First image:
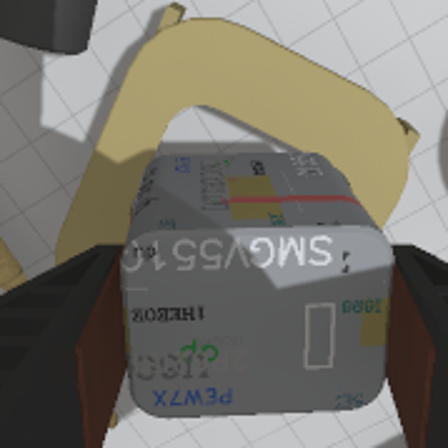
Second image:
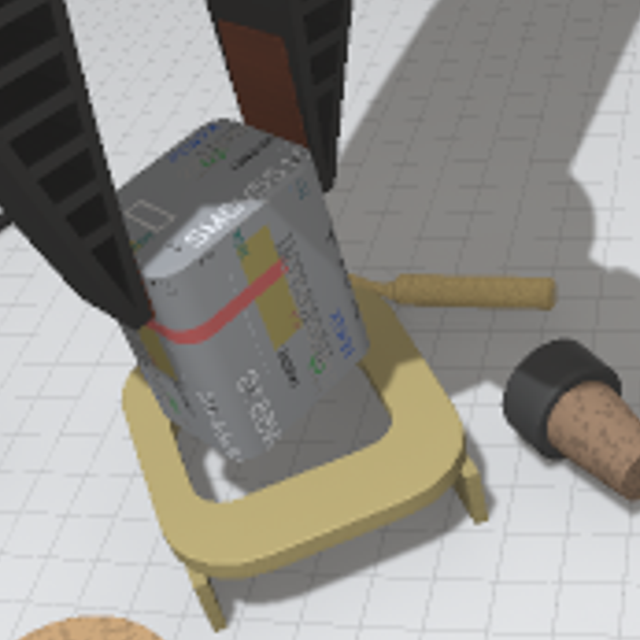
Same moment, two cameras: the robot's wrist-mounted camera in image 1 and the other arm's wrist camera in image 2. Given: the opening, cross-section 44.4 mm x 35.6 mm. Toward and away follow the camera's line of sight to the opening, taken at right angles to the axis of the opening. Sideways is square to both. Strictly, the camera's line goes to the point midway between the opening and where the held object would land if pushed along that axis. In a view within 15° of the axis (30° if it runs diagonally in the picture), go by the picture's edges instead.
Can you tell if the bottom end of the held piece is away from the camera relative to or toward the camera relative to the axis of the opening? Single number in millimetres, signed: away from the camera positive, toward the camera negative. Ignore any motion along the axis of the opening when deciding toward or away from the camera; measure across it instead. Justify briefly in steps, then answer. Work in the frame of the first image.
The first image: leading end at (239, 224), opening at (240, 208)
The second image: leading end at (265, 377), opening at (278, 420)
Let g be the gap along the axis, d the offset away from the first image's camera, and s the offset to the right in the first image
s ≈ 0.0 mm
In the first image it looks 3.3 mm out along the axis: 0.31 g + 0.95 d = 3.3
In the second image it looks 9.1 mm out along the axis: 0.76 g + 0.58 d - 0.29 s = 9.1
Solving: g = 12.4 mm, d = -0.6 mm
Answer: -0.6
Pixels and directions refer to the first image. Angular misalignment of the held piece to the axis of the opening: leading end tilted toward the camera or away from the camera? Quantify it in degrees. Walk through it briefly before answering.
If it were straight, the held piece would be seen about 19° from end-on
It's seen about 18° from end-on
Its tail end leans 19 - 18 = 1° toward the camera, so its leading end points away from the camera
Answer: away, 1 degree
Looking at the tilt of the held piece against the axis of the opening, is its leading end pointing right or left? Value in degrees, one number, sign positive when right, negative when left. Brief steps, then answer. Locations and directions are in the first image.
Leading end at (239, 224)
30 mm back along its center line: (250, 279)
If it were straight, that would be at (235, 283)
The difference has a component of 14.0 px right
At about 5.87 px/mm, that's 14.0 / 5.87 = 2.4 mm
Its tail end leans asin(2.4 / 30) = 5° that way, so its leading end points left
Answer: -5
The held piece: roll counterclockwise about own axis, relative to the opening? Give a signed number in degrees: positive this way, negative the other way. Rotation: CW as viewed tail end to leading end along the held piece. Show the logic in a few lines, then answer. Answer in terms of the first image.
Across its leading end, its midline runs from (148, 227) to (329, 222)
Matched to the opening, that would run from (155, 187) to (318, 260)
So it's rolled about 26° counterclockwise
Answer: 26
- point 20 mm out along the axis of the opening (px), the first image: (238, 240)
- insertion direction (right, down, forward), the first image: [0.00, -0.38, 0.92]
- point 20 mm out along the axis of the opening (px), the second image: (255, 348)
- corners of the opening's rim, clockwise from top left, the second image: (163, 408), (348, 337), (404, 432), (201, 513)
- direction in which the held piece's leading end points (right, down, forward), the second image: [0.10, 0.70, 0.71]
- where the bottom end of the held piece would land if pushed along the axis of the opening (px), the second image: (280, 421)
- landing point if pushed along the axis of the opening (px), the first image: (240, 206)
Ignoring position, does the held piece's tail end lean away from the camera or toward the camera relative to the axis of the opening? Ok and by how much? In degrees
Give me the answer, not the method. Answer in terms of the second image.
toward, 3 degrees
